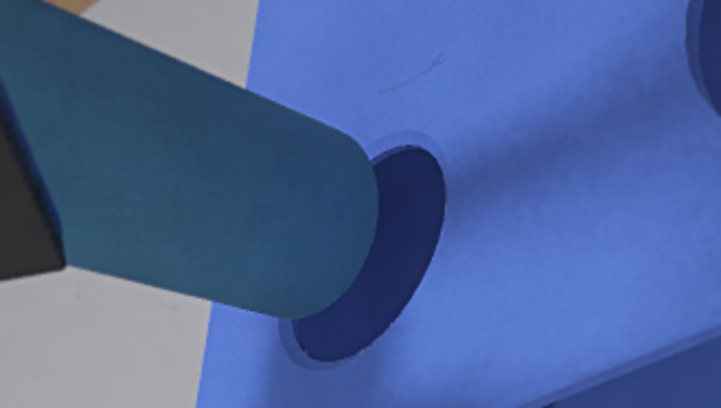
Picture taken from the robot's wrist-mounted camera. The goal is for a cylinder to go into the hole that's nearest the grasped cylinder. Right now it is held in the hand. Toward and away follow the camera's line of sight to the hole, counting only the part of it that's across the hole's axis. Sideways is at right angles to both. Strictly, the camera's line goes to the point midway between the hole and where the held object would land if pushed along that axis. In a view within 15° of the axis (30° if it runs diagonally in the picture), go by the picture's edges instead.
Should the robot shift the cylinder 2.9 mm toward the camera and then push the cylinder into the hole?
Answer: No. Swing the cylinder's tail end 7° up in the image and 18° away from the camera, pivoting on its tip. Then make that move, and slide it straight in.
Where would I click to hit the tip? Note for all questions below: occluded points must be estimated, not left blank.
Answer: (302, 222)
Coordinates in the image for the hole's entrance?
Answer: (357, 249)
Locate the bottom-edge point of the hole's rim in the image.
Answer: (301, 352)
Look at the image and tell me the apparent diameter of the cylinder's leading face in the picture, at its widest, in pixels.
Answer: 197 px
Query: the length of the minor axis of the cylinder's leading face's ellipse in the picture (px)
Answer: 137 px
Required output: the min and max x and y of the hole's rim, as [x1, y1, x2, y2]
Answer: [285, 141, 439, 359]
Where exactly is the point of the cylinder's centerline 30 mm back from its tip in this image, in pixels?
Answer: (104, 155)
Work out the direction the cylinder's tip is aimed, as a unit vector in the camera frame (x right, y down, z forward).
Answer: [0.67, 0.12, 0.73]
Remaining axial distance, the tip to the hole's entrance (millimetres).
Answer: 6.8 mm
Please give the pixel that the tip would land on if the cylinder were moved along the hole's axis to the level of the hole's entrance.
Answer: (345, 246)
